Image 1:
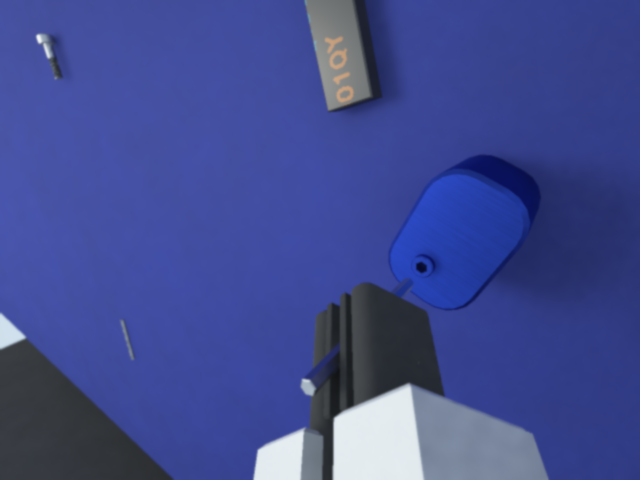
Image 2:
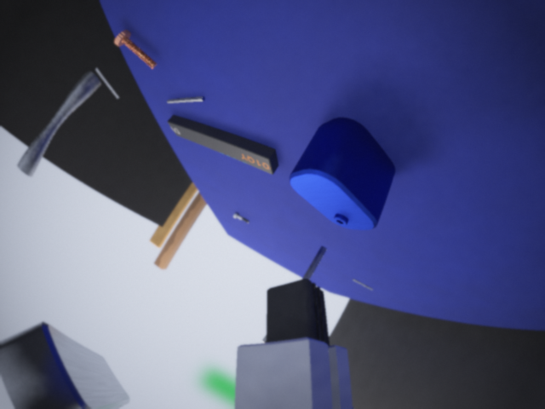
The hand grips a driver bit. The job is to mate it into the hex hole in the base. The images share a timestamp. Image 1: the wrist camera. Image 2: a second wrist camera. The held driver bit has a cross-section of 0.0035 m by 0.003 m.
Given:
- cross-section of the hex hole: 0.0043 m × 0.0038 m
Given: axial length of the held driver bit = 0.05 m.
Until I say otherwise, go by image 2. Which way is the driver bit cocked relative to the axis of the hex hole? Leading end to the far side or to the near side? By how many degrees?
far side, 2°

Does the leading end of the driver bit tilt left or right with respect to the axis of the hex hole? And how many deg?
right, 3°

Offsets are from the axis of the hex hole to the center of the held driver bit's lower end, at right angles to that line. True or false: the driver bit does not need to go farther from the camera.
False

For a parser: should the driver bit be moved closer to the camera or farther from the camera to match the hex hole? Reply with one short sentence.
It should be moved farther from the camera.
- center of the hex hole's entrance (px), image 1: (421, 267)
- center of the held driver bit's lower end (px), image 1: (408, 282)
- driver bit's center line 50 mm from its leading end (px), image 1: (308, 386)
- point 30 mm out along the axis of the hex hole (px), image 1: (381, 310)
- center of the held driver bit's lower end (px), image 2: (324, 247)
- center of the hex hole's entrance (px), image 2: (339, 221)
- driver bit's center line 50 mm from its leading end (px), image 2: (265, 341)
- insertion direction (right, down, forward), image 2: [0.49, -0.82, 0.28]
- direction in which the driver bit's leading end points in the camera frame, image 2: [0.54, -0.79, 0.30]
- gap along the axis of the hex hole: 15.3 mm
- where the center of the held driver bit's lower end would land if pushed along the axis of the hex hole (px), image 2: (337, 219)
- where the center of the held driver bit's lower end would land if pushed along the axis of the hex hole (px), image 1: (426, 263)

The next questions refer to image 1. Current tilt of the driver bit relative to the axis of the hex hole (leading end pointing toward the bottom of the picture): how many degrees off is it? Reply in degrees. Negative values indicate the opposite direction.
+3

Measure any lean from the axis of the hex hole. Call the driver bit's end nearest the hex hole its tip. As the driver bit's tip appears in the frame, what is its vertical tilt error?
Tip tilted down
